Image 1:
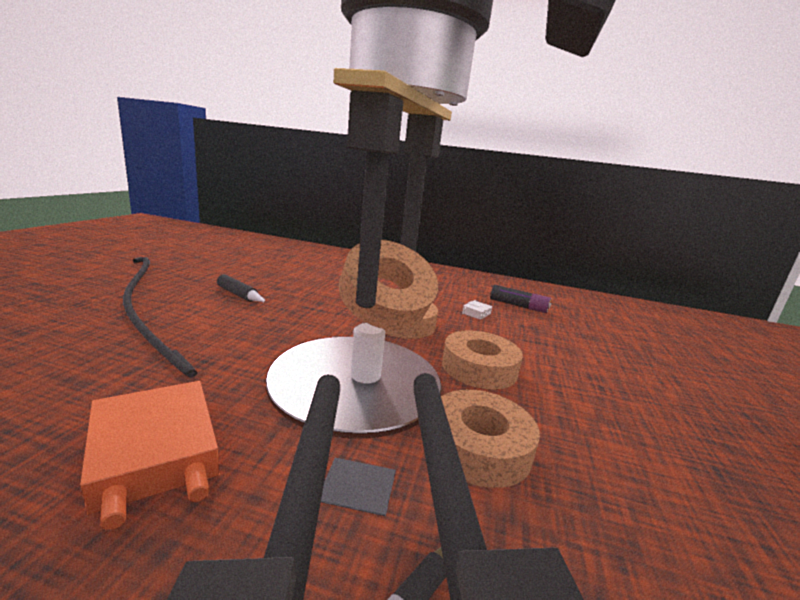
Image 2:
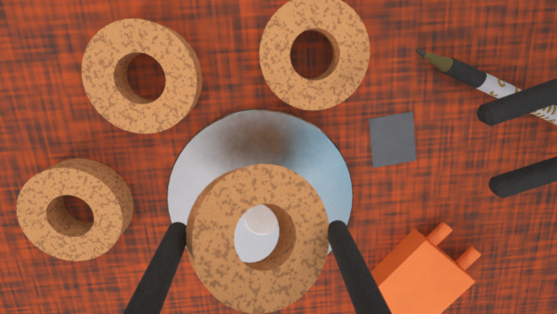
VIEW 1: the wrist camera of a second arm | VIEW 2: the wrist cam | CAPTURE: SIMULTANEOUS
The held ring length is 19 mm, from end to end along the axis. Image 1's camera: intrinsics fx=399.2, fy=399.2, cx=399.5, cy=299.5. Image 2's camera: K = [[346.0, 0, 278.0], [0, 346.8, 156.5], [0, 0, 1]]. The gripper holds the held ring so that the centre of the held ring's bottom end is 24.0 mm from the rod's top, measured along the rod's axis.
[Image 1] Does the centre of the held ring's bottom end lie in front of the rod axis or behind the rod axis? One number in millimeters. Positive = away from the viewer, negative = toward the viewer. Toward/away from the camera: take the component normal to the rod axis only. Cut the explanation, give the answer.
3

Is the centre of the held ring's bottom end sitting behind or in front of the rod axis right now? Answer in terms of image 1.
behind

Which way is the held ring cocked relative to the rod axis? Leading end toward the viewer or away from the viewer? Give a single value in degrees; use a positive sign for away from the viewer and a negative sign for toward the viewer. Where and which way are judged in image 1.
26

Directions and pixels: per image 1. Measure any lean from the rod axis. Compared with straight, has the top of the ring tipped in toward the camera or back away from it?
It has tipped 26 degrees in toward the camera.
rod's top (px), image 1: (369, 328)
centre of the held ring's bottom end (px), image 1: (384, 293)
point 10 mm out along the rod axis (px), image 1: (371, 314)
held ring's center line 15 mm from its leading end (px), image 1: (391, 277)
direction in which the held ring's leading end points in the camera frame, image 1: [-0.32, 0.65, 0.69]
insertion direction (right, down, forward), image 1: [-0.11, 0.93, 0.35]
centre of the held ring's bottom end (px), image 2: (251, 232)
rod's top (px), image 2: (262, 219)
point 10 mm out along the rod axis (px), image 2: (262, 228)
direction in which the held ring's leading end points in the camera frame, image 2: [-0.38, 0.10, 0.92]
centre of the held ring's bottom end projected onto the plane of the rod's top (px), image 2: (252, 209)
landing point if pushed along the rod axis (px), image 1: (380, 327)
